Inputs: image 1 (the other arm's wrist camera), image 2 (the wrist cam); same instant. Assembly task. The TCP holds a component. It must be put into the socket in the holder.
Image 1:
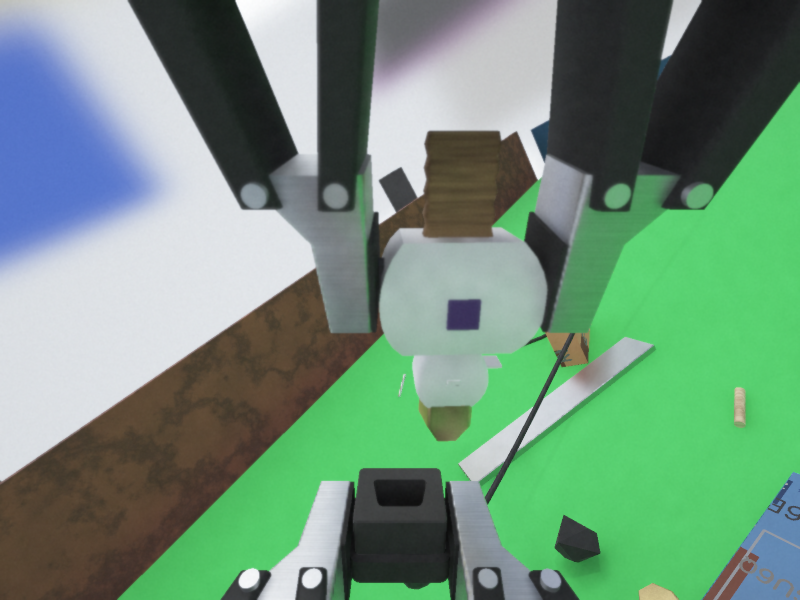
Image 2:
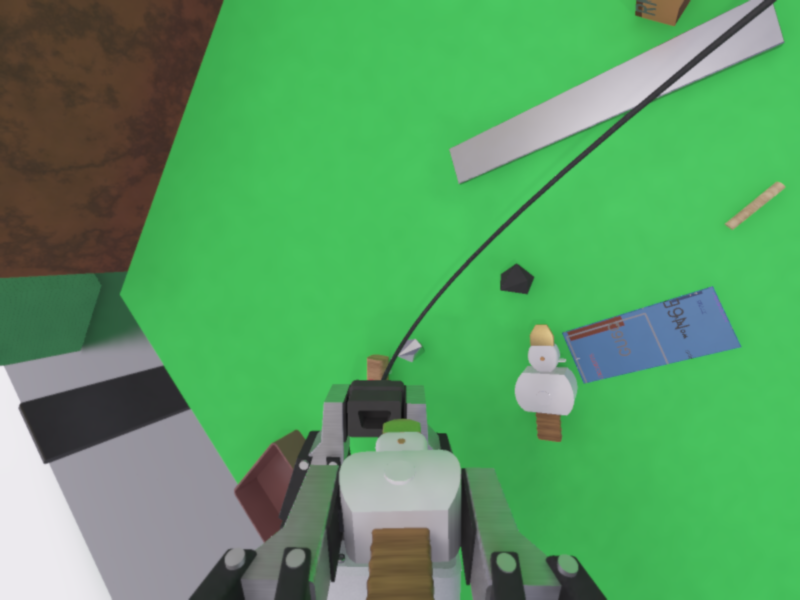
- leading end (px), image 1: (445, 435)
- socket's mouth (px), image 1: (400, 492)
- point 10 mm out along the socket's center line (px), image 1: (400, 466)
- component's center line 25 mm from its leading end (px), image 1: (449, 365)
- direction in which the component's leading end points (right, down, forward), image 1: [0.00, 0.93, 0.37]
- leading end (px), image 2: (402, 423)
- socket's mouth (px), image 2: (374, 419)
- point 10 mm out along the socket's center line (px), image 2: (372, 430)
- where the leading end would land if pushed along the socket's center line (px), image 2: (402, 407)
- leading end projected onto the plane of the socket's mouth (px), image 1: (443, 475)
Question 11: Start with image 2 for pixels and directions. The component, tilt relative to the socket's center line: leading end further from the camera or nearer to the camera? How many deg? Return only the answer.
1 deg nearer
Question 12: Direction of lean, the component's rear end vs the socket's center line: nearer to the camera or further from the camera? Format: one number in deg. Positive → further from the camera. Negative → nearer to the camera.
1
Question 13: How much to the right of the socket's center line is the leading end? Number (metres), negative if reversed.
0.0134
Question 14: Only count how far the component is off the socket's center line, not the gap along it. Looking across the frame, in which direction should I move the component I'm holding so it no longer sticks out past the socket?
To the left.
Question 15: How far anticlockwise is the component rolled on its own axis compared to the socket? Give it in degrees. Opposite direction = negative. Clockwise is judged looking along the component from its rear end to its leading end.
3
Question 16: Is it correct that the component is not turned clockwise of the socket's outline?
Yes
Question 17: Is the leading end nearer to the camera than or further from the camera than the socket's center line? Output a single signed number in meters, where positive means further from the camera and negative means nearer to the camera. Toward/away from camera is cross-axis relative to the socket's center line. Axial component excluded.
-0.0077
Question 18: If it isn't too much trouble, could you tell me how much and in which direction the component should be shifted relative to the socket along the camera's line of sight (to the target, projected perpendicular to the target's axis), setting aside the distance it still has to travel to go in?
7.7 mm away from the camera
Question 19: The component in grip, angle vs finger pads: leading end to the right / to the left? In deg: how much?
0 deg
